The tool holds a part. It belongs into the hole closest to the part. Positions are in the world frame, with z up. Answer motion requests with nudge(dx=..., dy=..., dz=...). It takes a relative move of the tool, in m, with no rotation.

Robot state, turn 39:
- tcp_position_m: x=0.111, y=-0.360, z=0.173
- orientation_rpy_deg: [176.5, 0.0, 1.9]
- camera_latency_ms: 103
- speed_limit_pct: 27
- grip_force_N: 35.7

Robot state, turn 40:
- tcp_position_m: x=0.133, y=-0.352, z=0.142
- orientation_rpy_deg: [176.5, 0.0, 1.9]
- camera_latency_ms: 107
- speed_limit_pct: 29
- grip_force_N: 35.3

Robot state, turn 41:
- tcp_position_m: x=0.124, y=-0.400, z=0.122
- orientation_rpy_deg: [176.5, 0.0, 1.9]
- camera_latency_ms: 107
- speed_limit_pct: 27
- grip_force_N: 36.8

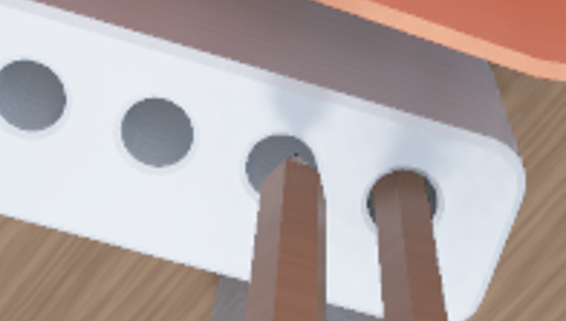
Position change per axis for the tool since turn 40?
x=-0.009, y=-0.048, z=-0.020
